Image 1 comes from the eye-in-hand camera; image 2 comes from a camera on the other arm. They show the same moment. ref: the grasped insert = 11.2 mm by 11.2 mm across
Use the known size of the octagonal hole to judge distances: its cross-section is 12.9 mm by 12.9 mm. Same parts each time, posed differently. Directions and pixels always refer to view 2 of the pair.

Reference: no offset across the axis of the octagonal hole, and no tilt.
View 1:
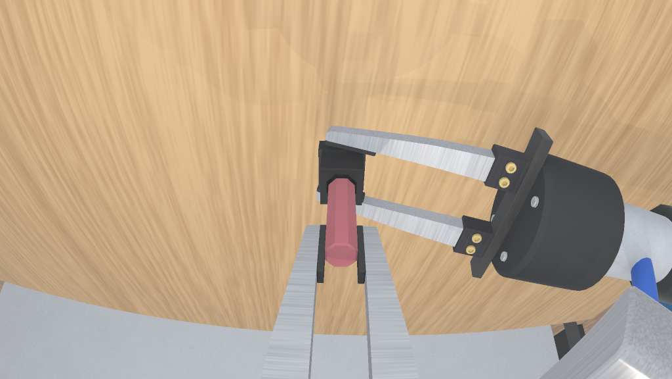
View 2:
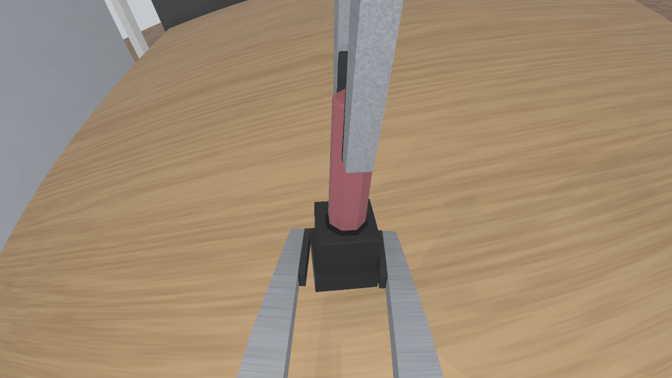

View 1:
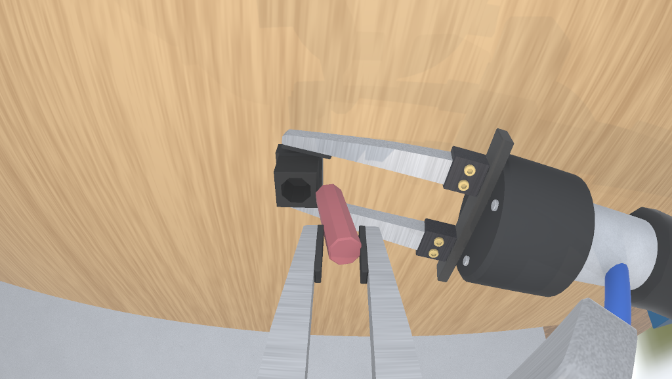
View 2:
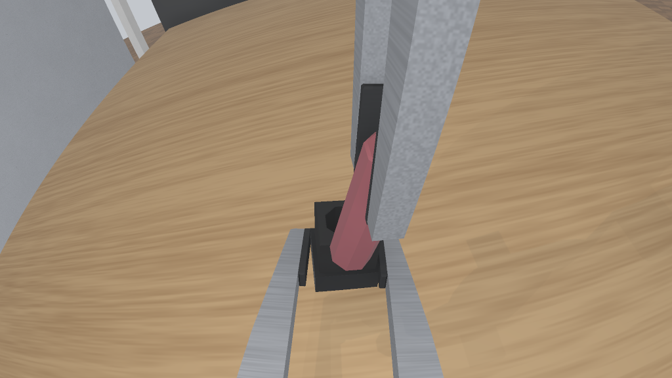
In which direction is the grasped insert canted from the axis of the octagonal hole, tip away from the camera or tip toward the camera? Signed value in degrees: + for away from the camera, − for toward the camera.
8

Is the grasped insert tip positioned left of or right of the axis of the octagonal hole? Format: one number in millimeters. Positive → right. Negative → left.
2.0
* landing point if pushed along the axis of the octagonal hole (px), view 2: (349, 256)

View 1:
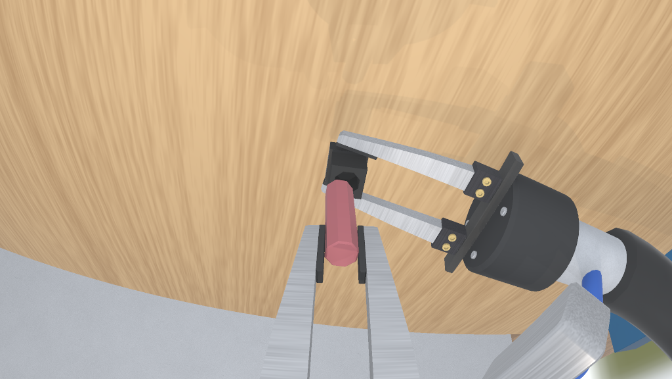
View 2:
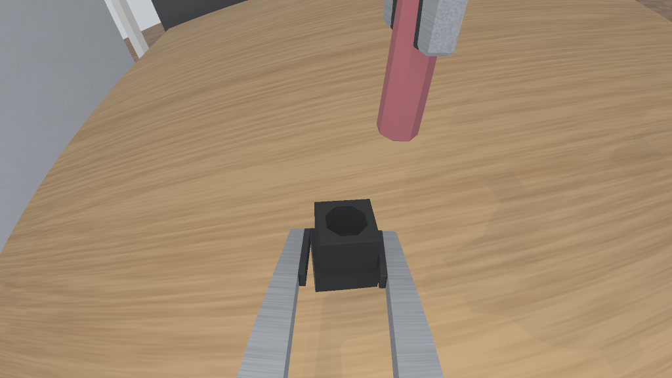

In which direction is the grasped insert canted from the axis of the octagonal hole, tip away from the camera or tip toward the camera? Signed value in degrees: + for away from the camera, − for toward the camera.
1

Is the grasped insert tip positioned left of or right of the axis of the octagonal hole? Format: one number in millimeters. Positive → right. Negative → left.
11.5
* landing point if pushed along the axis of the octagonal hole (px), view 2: (384, 204)

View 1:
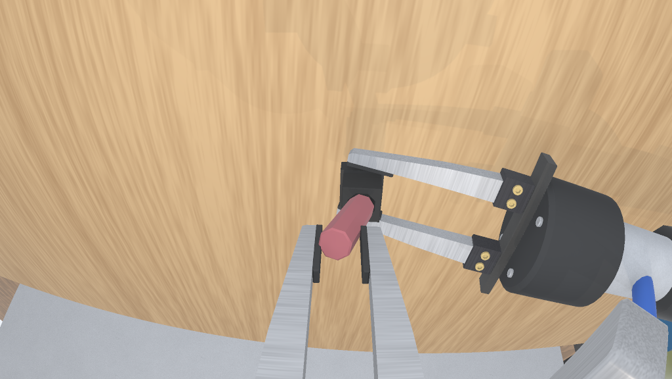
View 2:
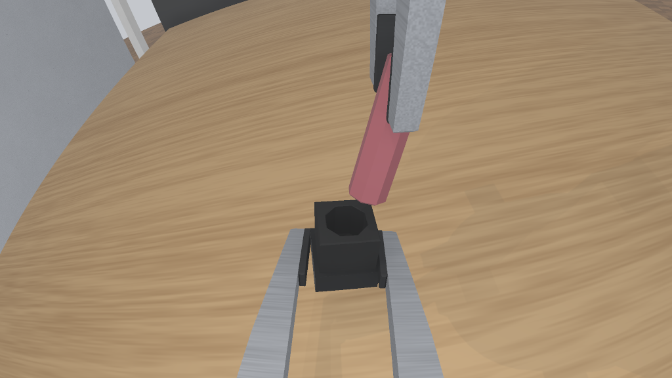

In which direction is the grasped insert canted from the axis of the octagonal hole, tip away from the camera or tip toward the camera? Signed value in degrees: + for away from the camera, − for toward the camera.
-16

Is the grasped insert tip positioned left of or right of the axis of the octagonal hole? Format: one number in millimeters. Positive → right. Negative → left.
5.3
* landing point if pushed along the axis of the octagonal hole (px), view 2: (363, 218)

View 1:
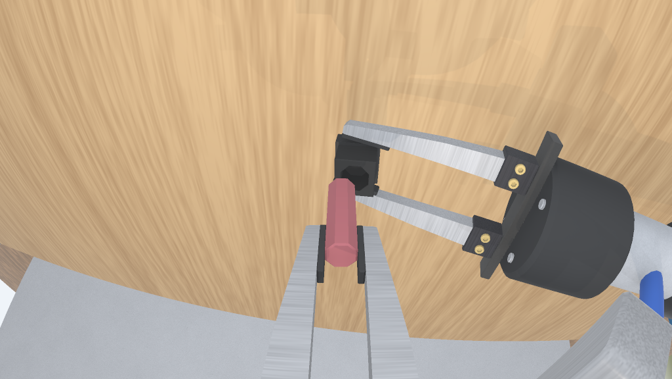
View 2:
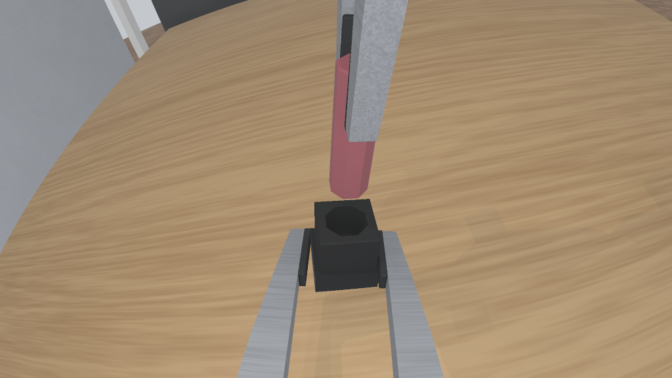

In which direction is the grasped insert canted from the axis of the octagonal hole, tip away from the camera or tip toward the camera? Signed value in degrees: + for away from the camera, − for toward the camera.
6

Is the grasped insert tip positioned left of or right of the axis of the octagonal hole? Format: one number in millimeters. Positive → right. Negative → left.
-0.4
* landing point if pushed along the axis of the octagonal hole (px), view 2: (346, 209)
